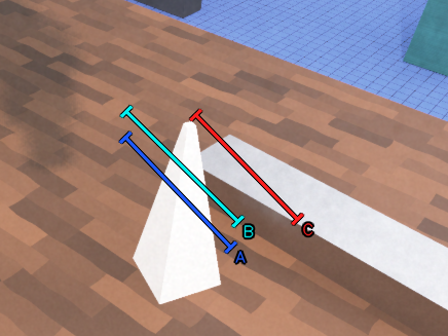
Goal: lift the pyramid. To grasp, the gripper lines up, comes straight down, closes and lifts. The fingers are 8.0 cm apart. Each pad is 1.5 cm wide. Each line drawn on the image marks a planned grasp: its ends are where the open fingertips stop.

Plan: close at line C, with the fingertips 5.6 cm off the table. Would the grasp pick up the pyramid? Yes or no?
No
